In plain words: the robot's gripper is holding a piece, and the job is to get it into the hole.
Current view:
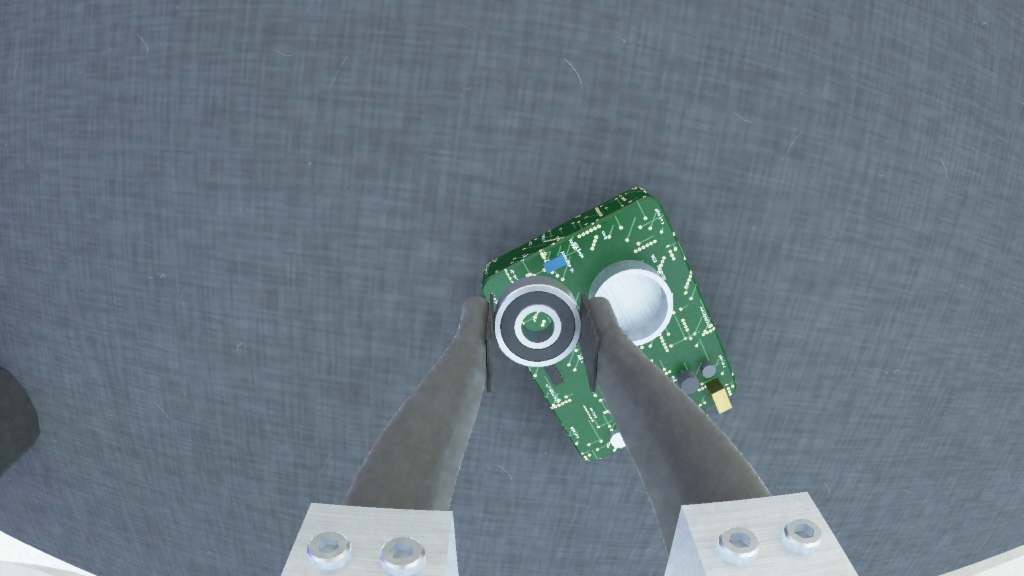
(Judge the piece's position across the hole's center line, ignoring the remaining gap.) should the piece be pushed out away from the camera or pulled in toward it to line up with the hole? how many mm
pushed out away from the camera, 19.4 mm
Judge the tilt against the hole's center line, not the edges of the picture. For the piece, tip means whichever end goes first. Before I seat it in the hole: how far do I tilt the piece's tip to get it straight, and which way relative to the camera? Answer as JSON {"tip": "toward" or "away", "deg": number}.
{"tip": "toward", "deg": 4.0}
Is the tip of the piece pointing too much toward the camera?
No
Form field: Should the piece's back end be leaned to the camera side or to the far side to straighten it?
The back end should be leaned 4.0° to the far side.
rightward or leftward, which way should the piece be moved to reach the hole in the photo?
rightward
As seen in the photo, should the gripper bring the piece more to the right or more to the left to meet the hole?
It should bring it more to the right.
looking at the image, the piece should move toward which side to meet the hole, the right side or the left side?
the right side
